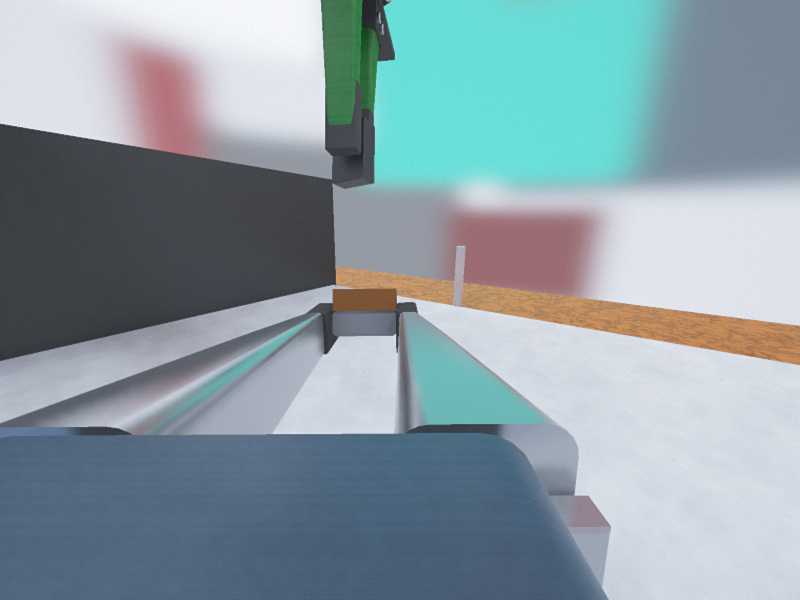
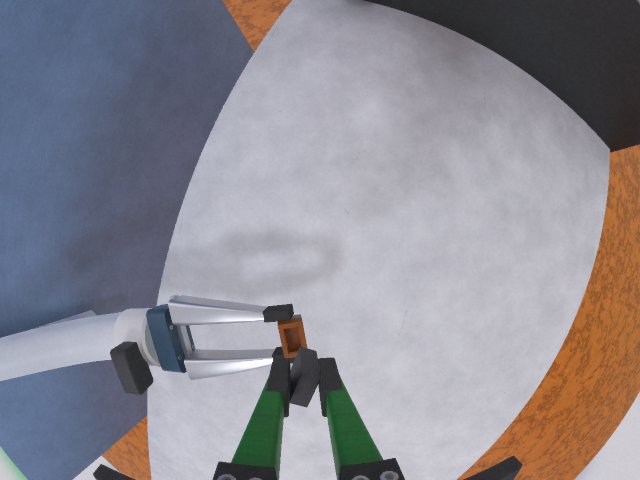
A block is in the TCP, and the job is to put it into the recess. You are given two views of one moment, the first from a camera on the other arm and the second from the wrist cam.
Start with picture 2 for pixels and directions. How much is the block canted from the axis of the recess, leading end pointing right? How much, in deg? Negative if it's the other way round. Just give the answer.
3
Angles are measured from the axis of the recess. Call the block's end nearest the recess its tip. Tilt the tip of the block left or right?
Left
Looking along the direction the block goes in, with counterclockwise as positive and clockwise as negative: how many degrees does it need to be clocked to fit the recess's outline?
29°
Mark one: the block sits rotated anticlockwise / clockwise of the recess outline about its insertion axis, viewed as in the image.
clockwise
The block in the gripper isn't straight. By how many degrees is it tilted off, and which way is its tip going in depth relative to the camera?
2°, tip toward the camera
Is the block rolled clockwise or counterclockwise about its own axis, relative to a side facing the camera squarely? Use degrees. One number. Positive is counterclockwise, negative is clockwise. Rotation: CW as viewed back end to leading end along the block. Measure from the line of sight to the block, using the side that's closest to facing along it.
-22
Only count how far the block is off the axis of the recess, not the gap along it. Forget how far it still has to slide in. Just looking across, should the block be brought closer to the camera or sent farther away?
farther away
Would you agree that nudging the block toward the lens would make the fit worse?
Yes
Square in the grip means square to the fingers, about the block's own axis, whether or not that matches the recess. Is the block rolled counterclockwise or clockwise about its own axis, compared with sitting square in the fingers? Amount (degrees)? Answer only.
Clockwise, 20 deg
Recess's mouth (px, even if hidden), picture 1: (366, 289)
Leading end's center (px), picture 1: (353, 183)
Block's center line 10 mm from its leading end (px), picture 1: (353, 165)
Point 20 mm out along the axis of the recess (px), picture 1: (366, 252)
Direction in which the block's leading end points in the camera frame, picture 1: [-0.02, 1.00, 0.03]
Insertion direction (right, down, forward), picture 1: [0.01, 1.00, -0.02]
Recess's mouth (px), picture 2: (293, 340)
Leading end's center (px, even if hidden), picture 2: (302, 362)
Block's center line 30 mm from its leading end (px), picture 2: (304, 389)
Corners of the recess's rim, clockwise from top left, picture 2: (284, 329), (297, 327), (302, 350), (289, 353)
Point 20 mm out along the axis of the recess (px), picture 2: (294, 349)
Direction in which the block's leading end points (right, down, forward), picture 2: [-0.09, -0.01, 1.00]
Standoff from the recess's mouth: 59.5 mm
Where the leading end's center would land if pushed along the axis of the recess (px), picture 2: (296, 331)
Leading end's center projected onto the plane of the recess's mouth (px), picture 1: (353, 290)
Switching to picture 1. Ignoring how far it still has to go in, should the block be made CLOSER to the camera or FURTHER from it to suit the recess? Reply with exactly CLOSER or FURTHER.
CLOSER
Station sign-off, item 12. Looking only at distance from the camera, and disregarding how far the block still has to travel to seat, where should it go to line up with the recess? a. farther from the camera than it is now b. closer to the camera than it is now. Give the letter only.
b
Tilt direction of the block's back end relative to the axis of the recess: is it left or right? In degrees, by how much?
Right, 1 deg
